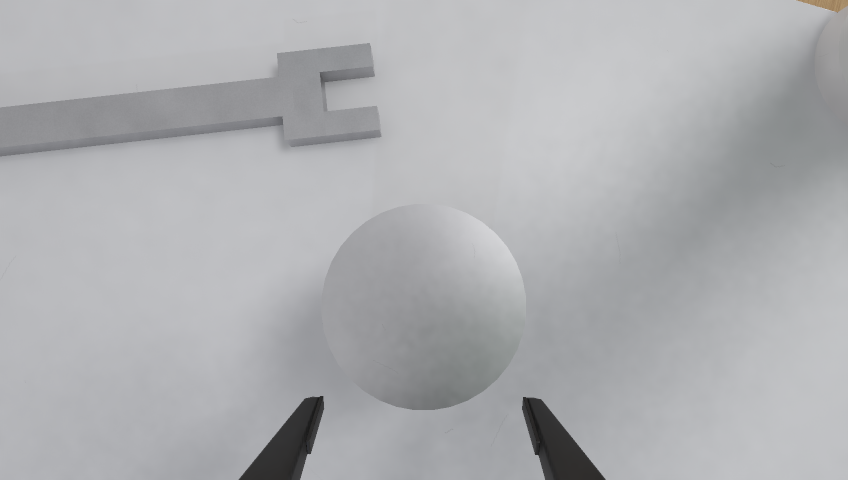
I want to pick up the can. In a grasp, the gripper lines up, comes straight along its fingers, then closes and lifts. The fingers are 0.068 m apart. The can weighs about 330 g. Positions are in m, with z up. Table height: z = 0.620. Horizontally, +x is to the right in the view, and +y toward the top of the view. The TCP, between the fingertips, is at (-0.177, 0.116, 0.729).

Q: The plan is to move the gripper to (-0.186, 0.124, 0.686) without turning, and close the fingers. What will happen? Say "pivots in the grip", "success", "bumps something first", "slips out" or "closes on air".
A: slips out

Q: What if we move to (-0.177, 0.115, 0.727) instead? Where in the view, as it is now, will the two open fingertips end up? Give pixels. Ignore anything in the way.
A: (326, 402) and (522, 403)

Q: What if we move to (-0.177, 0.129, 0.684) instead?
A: (345, 346) and (500, 347)
